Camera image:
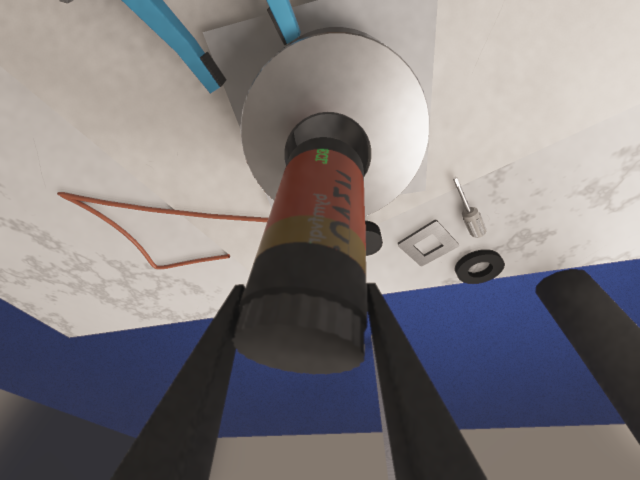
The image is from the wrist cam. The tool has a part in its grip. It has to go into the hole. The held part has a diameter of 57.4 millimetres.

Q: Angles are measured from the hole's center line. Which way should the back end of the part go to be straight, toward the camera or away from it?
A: Toward the camera, by 6°.

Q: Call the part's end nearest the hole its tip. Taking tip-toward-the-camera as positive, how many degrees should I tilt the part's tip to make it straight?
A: -6 degrees

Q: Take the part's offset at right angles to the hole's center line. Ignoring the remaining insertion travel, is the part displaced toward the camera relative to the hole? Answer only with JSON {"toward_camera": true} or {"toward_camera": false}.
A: {"toward_camera": false}

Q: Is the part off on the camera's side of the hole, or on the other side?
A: the other side

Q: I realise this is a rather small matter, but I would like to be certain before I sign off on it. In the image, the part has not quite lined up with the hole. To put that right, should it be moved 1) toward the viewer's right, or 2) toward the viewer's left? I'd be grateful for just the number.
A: 1

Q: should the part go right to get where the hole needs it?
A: yes

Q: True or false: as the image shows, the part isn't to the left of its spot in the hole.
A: False

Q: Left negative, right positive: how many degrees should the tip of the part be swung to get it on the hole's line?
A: -4°
